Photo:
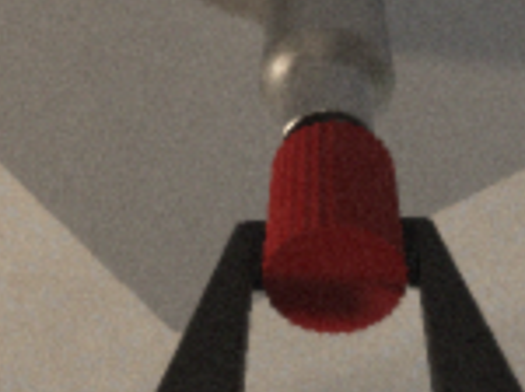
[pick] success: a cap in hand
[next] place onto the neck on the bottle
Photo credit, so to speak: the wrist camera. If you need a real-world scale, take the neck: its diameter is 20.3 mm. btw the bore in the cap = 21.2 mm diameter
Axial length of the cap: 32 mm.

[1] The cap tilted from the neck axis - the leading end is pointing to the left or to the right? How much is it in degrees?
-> 0°
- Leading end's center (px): [332, 172]
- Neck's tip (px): [327, 150]
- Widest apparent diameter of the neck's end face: 93 px
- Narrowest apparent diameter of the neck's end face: 76 px
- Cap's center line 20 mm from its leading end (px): [334, 236]
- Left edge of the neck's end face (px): [281, 151]
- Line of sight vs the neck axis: 34°
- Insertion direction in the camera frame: [0.00, -0.52, 0.86]
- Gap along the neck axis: 8.0 mm
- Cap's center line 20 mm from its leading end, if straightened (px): [334, 236]
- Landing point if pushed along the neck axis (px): [332, 150]
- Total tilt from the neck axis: 0°
